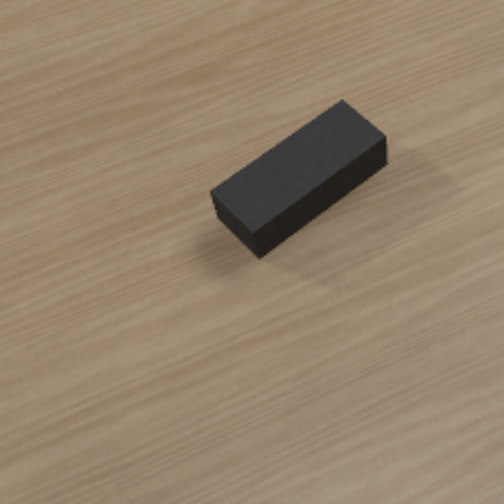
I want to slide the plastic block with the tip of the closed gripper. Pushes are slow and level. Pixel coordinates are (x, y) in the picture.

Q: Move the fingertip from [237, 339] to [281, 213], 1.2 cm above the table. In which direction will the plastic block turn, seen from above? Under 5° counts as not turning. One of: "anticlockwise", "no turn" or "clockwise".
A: clockwise
